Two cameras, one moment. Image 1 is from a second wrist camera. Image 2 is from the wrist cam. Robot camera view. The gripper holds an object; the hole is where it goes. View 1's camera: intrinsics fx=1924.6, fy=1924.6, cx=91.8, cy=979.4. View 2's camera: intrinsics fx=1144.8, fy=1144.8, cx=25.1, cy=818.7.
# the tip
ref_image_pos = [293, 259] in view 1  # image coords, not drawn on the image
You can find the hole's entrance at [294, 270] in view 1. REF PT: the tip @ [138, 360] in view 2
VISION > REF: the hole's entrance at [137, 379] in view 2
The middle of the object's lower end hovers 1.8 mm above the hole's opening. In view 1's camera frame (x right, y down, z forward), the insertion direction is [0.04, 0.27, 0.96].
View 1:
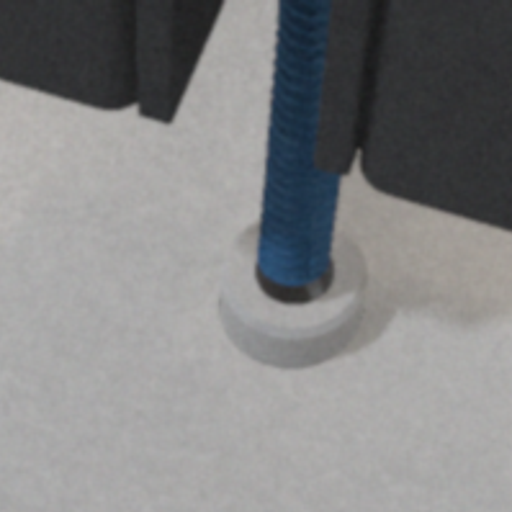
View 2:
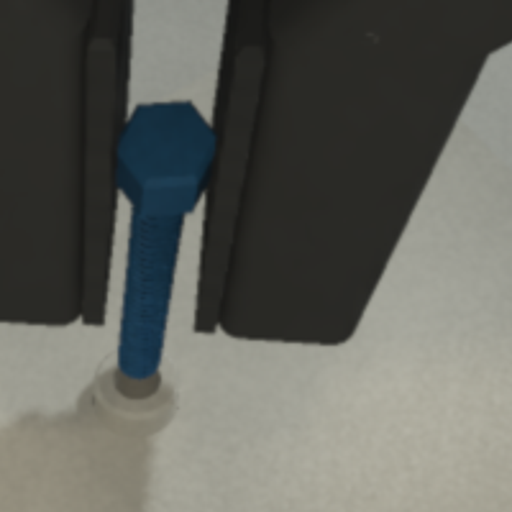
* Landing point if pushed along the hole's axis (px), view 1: [291, 280]
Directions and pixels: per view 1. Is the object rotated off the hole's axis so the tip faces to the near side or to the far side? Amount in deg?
Near side, 7 degrees
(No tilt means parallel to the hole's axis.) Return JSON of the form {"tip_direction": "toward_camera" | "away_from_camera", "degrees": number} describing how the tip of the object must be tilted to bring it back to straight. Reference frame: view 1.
{"tip_direction": "away_from_camera", "degrees": 7}
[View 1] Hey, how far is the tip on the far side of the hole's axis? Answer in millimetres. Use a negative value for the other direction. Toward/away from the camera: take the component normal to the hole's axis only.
-1
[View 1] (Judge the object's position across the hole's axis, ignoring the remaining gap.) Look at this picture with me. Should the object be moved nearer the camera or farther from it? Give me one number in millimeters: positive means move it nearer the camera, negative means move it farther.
-1 mm
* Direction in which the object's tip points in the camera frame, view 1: [0.01, 0.39, 0.92]
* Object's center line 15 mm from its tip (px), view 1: [320, 19]
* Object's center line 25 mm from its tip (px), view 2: [164, 162]
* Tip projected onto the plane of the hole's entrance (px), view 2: [137, 373]
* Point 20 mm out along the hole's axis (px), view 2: [152, 207]
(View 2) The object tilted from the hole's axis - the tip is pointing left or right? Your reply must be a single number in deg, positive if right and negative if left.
-1
